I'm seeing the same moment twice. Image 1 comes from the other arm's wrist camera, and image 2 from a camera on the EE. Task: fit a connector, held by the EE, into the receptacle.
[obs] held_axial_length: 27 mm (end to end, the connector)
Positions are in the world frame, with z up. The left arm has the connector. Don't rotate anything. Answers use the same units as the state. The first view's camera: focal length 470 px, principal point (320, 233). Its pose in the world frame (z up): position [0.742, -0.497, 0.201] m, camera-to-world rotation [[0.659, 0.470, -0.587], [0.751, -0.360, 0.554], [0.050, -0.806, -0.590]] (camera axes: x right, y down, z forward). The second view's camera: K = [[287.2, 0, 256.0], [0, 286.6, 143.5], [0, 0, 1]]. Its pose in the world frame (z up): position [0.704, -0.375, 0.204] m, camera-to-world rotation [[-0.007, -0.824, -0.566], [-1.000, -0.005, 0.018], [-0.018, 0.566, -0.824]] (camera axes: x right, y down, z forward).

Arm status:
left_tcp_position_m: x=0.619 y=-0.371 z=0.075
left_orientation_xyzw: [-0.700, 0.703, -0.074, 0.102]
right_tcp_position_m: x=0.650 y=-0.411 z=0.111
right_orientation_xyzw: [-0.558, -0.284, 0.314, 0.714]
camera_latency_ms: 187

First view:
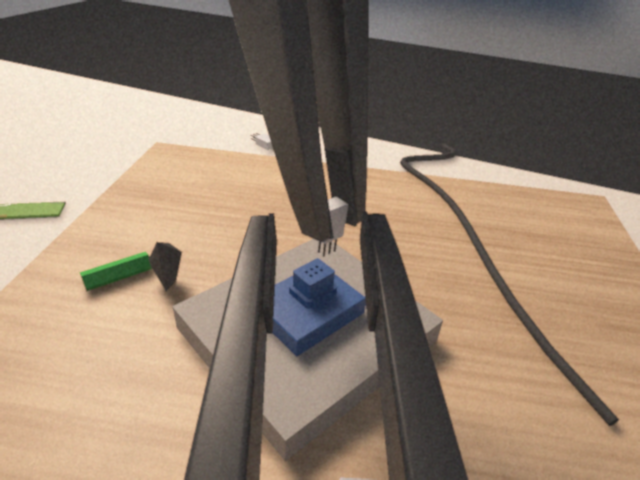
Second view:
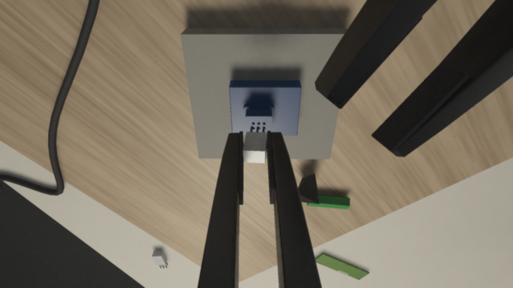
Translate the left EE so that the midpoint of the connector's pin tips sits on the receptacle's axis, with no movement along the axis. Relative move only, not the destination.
x=-0.008 y=0.000 z=0.000
